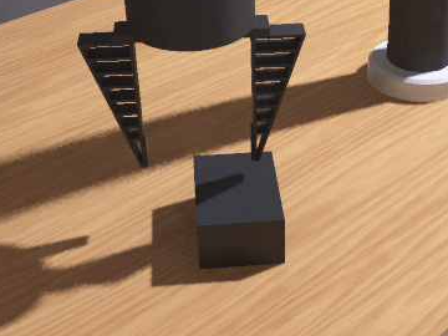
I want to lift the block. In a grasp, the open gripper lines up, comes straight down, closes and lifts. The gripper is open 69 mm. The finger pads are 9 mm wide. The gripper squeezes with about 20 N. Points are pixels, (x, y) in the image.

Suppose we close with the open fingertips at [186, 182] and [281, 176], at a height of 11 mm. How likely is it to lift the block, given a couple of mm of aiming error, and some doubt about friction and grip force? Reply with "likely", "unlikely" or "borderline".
borderline
